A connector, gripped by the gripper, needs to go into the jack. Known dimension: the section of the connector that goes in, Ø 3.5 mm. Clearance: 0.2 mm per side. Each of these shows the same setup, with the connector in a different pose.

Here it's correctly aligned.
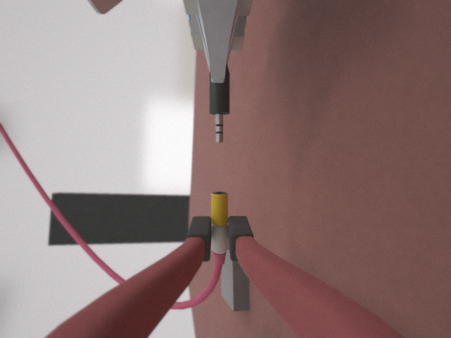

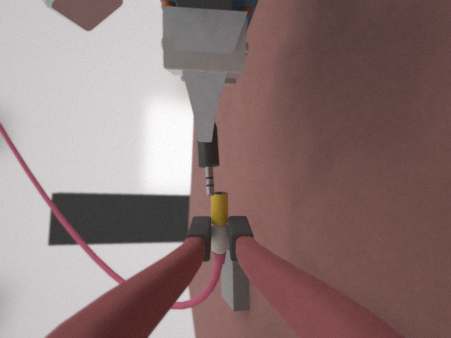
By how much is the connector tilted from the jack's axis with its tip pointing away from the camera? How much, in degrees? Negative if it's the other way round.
-13.7
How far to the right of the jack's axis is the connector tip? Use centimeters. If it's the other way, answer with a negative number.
-0.4
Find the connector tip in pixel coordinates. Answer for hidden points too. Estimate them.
(210, 195)
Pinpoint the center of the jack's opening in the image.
(219, 193)
